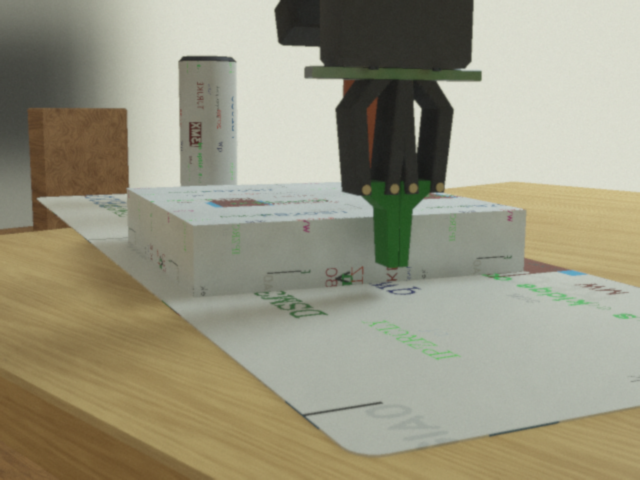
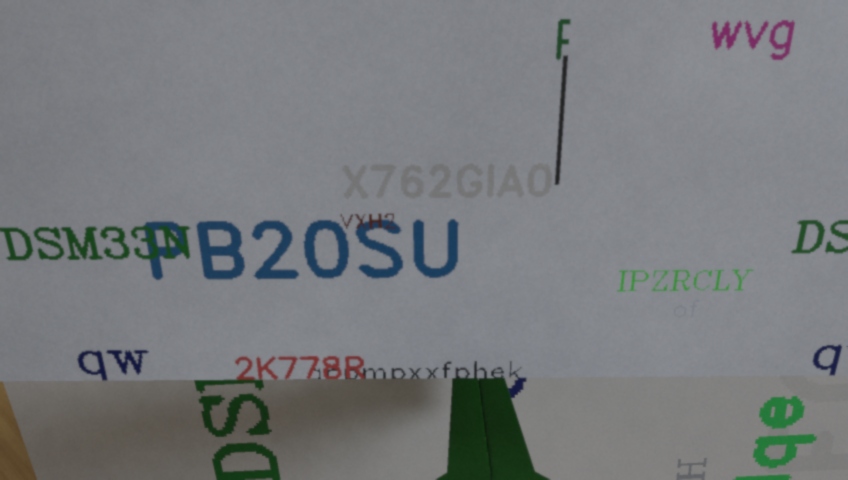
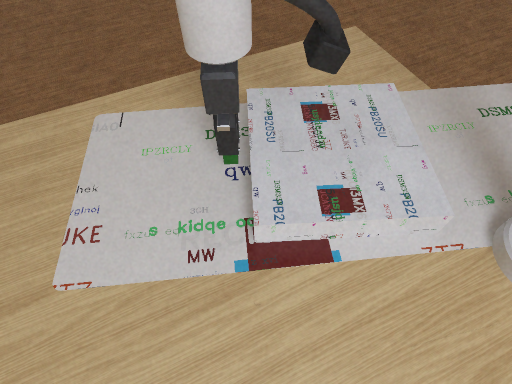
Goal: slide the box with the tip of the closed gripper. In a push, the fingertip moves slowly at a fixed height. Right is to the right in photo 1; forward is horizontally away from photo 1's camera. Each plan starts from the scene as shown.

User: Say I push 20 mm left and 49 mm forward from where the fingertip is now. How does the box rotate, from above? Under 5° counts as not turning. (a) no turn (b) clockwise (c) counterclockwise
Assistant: a

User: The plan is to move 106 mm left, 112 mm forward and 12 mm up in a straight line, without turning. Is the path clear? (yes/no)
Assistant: no

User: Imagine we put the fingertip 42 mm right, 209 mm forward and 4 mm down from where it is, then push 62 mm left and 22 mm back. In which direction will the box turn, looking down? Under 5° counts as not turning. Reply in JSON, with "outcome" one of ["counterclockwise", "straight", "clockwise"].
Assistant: {"outcome": "counterclockwise"}

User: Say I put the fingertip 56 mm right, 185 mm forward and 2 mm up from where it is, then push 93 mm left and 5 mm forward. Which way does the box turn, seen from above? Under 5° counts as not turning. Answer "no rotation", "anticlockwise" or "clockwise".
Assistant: anticlockwise

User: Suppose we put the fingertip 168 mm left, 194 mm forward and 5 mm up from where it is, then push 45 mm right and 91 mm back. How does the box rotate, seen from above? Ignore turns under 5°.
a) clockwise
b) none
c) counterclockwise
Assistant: c

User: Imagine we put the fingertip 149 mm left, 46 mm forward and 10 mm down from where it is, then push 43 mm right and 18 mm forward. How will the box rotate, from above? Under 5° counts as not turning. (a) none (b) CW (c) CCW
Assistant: a

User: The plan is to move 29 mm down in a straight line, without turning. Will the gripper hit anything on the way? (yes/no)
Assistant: yes

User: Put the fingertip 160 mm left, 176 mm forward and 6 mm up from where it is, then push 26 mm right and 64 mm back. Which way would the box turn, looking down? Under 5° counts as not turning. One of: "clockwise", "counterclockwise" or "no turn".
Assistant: counterclockwise

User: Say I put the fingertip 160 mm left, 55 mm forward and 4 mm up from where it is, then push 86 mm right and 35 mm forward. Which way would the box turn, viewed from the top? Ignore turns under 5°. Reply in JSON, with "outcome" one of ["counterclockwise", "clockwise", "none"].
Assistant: {"outcome": "none"}

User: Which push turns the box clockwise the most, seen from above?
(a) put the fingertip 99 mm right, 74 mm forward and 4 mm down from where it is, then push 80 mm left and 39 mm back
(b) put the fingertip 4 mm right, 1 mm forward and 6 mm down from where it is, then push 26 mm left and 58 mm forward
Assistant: (a)

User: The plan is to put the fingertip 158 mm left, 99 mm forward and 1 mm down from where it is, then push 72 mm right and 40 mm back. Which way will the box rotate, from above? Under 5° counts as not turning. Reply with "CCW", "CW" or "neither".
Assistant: CCW

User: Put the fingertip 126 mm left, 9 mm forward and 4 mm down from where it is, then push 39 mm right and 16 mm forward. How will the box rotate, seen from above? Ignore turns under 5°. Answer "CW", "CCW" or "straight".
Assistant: CCW
